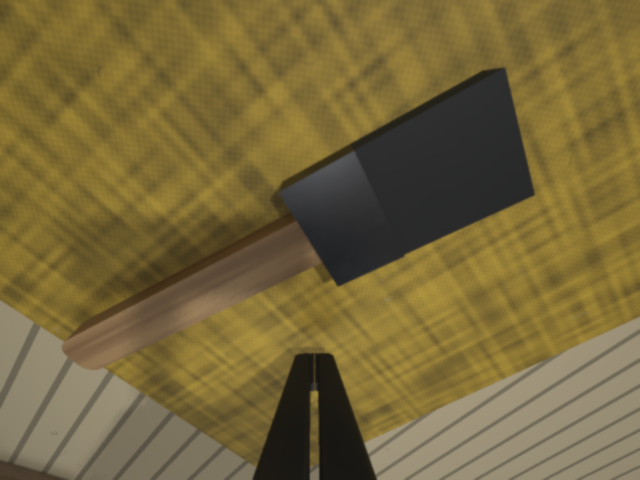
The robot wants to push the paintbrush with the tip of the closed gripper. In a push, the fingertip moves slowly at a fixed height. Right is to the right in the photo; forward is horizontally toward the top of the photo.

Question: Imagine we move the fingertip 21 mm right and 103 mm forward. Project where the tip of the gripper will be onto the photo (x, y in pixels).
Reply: (385, 90)

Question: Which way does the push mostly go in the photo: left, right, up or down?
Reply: up

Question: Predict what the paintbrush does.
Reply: It slides, and turns counterclockwise by about 30° (seen from above).

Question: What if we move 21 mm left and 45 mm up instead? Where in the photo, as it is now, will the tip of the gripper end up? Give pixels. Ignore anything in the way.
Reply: (243, 476)

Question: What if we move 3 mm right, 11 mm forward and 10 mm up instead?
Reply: (321, 356)

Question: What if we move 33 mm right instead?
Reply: (391, 354)

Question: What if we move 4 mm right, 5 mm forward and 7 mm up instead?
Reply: (324, 360)

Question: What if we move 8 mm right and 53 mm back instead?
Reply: (330, 432)

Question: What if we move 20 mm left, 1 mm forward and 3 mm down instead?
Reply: (268, 349)
